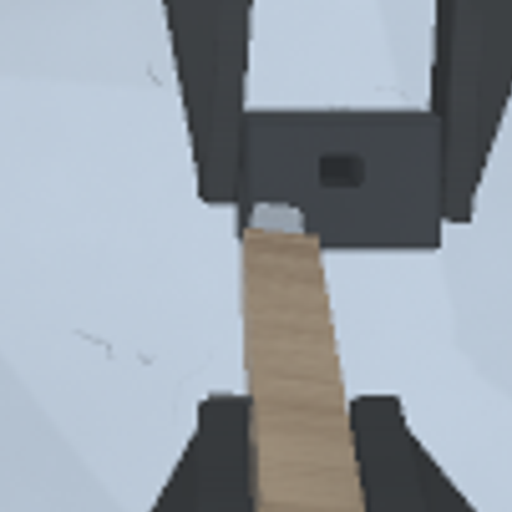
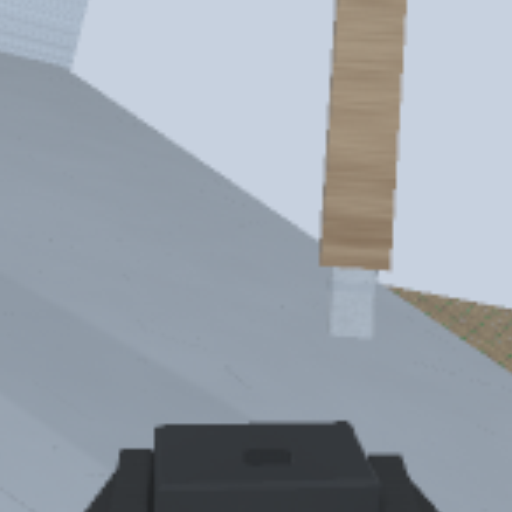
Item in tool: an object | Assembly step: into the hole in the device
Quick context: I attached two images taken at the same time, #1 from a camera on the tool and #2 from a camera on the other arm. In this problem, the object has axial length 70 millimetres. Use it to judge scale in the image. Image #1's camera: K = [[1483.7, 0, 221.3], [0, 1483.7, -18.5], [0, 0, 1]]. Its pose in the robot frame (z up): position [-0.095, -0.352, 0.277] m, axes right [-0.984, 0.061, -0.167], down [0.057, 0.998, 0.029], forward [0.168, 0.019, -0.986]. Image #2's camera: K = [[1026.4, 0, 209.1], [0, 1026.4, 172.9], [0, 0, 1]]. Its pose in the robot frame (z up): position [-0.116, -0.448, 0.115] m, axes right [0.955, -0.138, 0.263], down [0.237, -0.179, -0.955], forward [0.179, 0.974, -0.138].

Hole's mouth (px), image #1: (341,171)
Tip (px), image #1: (275,220)
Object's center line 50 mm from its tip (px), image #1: (296,415)
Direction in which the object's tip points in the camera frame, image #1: [-0.01, -0.25, 0.97]
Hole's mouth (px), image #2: (267,457)
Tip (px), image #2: (349,335)
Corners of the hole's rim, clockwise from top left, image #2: (240,449), (289,448), (294,464), (244,465)
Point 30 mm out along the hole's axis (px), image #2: (271,244)
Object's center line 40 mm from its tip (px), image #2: (367,51)
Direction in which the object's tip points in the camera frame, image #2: [-0.07, 1.00, -0.06]
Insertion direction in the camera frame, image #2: [-0.01, 0.98, 0.18]
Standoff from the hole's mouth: 15.8 mm
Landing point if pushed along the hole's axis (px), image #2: (345,441)
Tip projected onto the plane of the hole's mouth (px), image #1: (261,201)
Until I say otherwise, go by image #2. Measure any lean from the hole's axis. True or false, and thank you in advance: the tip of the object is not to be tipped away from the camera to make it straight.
False
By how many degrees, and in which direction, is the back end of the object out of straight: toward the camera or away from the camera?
14°, away from the camera
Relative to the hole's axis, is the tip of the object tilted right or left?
Left
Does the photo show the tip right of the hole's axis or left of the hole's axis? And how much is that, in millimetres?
Right, 10.8 mm
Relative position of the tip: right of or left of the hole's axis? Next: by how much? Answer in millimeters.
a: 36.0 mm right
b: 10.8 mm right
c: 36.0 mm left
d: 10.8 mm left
b
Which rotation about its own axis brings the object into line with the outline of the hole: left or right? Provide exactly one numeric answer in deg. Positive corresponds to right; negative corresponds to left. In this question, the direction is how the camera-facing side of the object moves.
6
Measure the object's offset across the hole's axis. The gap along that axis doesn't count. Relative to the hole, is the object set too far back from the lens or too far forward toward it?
Too far back from the lens, 6.4 mm.
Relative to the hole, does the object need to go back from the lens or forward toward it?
Forward toward the lens, 6.4 mm.
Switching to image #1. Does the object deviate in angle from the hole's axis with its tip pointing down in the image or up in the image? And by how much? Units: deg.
Up, 14°
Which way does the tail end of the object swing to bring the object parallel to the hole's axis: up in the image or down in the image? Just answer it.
Up
